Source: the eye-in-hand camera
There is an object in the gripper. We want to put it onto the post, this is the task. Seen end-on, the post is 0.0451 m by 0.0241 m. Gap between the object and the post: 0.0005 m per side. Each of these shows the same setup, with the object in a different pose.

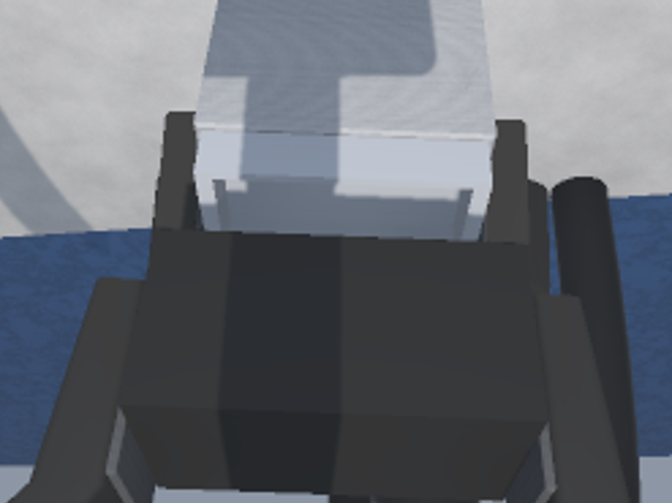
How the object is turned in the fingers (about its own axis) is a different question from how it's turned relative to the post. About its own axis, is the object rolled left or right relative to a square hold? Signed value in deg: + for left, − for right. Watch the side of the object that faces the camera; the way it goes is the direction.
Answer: 0

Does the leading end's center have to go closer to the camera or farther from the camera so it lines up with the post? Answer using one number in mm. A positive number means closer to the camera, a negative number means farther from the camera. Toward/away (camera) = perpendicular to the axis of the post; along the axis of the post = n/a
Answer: 0.0

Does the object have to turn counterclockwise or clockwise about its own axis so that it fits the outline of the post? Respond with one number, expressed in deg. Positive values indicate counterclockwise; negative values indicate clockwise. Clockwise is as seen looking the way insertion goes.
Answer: 0

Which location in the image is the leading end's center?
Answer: x=338, y=291

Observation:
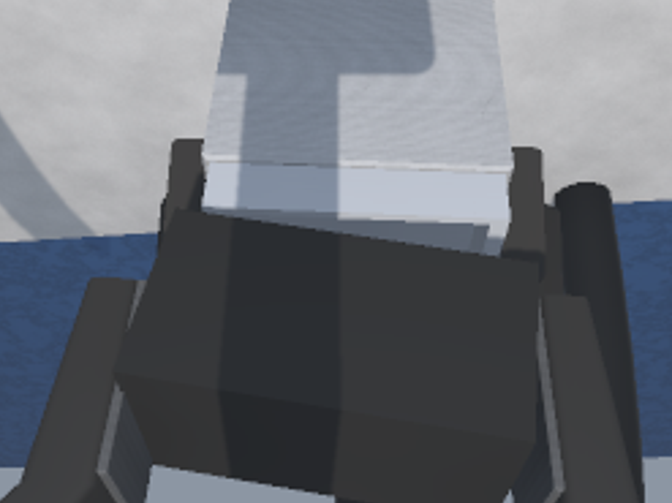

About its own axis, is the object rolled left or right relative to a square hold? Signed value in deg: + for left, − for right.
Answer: 0

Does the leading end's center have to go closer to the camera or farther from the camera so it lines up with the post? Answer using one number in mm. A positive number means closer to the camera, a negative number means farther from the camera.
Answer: 0.0

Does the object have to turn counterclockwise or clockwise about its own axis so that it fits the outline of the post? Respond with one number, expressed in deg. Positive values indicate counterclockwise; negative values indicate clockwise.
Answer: 0

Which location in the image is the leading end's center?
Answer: x=350, y=292

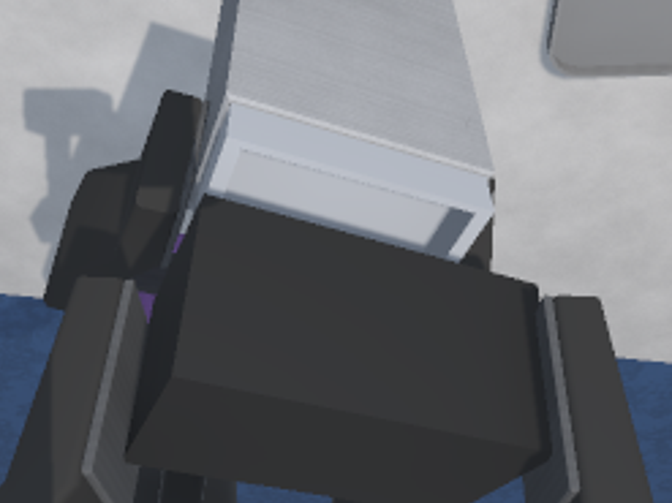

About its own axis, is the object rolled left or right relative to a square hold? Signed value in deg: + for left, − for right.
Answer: -22

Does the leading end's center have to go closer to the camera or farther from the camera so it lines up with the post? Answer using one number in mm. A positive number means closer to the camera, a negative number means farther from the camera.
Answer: 0.1

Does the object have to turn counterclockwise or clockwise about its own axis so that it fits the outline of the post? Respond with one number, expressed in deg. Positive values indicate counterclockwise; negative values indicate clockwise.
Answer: 2

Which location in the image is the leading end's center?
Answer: x=340, y=291

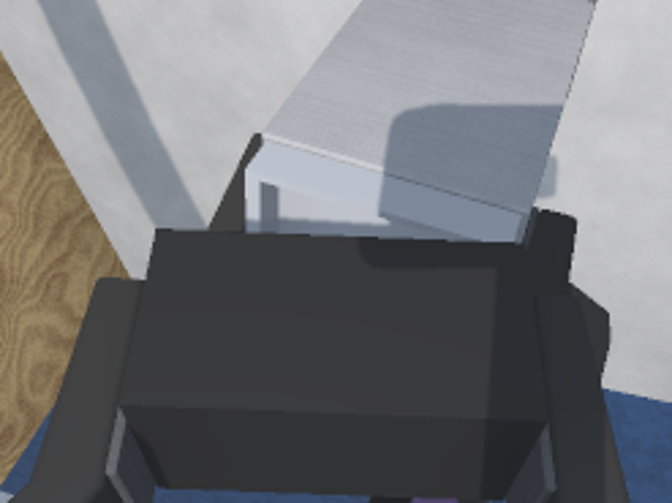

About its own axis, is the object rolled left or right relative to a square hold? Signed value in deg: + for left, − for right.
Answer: 0

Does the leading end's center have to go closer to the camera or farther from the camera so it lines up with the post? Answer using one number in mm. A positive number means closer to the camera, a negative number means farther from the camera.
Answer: -5.9

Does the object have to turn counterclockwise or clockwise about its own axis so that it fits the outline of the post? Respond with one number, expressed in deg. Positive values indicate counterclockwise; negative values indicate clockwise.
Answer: 0

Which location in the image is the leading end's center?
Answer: x=338, y=291

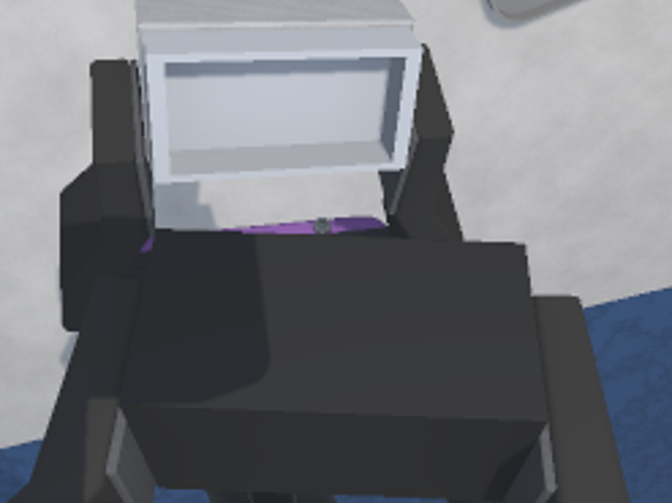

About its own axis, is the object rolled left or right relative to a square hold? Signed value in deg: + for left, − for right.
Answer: 0

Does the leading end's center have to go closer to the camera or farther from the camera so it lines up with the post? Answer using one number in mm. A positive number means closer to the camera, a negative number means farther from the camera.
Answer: 14.8

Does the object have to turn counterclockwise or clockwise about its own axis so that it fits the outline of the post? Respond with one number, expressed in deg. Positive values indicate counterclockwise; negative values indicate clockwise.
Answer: -5

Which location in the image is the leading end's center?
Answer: x=338, y=291

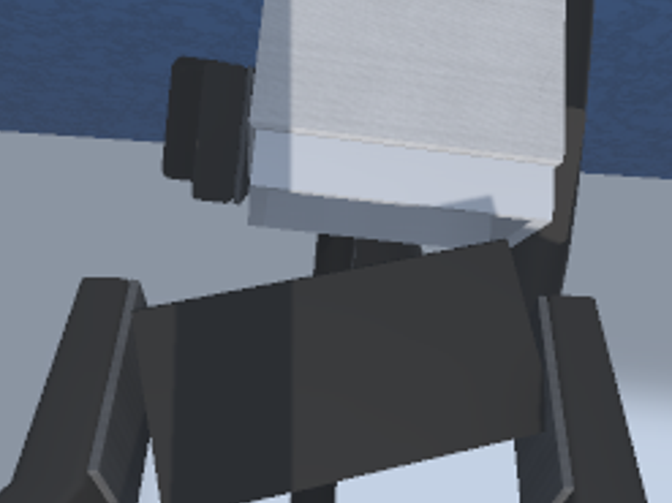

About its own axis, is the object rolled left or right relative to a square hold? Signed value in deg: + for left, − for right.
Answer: -6

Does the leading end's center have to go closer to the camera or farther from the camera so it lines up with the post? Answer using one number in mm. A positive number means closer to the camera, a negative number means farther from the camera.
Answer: -5.1

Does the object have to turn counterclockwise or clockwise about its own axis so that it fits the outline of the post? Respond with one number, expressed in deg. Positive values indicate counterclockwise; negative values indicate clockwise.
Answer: 0

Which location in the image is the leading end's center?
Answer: x=316, y=290

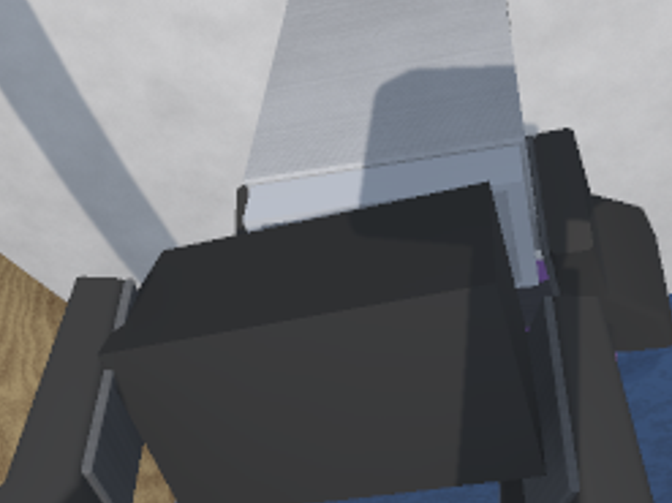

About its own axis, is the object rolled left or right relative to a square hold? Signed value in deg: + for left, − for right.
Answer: 19

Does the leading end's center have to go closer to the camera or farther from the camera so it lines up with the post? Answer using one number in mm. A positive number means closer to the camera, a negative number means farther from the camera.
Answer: -1.2

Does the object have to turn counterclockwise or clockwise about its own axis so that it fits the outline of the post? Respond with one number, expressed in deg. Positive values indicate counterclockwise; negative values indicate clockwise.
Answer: -4

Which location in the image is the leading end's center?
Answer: x=347, y=298

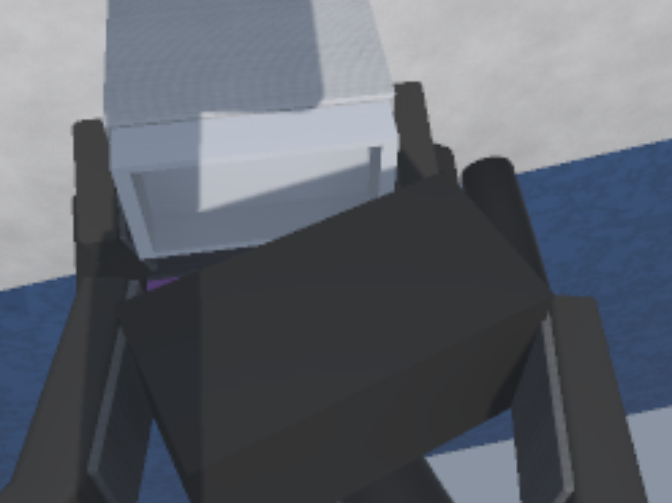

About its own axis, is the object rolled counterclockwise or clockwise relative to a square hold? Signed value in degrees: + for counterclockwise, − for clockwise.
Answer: 1

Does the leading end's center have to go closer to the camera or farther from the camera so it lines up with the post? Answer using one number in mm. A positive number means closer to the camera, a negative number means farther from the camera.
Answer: -0.4

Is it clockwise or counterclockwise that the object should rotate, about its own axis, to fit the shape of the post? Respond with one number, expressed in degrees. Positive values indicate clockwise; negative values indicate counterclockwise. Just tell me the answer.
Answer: -1

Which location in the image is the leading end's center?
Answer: x=294, y=294
